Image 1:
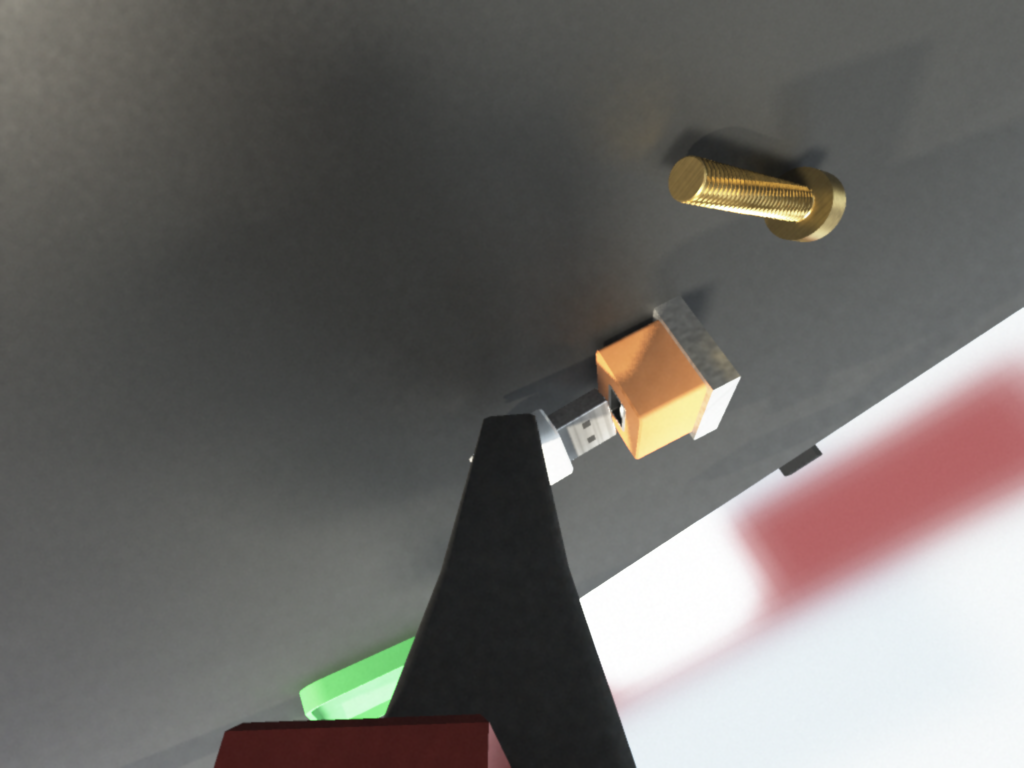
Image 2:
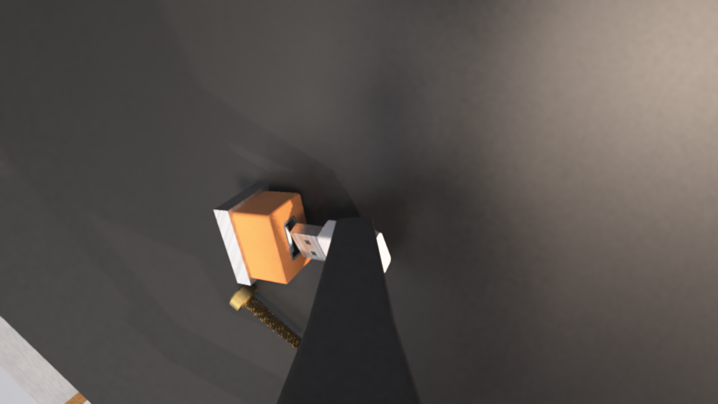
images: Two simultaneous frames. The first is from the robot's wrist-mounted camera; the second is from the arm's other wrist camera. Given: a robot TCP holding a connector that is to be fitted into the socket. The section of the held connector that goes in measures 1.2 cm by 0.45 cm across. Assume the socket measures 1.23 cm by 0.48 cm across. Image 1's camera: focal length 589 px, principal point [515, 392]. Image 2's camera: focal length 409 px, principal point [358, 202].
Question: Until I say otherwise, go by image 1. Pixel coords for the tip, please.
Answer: [606, 411]
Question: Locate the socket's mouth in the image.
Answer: [616, 408]
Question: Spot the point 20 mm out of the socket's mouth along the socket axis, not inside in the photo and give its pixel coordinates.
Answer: [532, 452]
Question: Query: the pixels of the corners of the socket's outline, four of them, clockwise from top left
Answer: [611, 387], [623, 407], [622, 428], [611, 410]
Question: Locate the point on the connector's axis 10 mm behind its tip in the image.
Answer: [566, 435]
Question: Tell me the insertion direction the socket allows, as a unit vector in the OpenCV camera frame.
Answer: [0.89, -0.45, 0.05]
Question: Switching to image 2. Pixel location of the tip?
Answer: [299, 240]
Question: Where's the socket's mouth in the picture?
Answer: [293, 238]
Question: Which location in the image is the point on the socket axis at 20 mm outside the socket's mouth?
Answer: [347, 244]
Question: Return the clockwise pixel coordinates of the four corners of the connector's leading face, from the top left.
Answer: [296, 222], [310, 247], [303, 257], [289, 232]
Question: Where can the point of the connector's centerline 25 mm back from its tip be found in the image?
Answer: [367, 251]
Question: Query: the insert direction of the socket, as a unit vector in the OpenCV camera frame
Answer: [-0.89, -0.06, 0.45]
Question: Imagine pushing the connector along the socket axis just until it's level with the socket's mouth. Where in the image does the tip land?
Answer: [294, 239]
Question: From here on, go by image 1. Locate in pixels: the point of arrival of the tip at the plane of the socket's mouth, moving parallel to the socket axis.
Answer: [616, 406]
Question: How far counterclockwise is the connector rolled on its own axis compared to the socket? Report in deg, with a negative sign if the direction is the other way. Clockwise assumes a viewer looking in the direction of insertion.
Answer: 18
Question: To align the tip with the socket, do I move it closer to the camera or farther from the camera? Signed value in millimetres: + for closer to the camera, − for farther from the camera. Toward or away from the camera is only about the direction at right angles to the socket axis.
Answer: -0.5
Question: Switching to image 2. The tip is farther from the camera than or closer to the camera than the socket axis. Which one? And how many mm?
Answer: Farther, 0.6 mm
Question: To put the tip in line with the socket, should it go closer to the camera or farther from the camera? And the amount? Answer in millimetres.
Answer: Closer, 0.6 mm
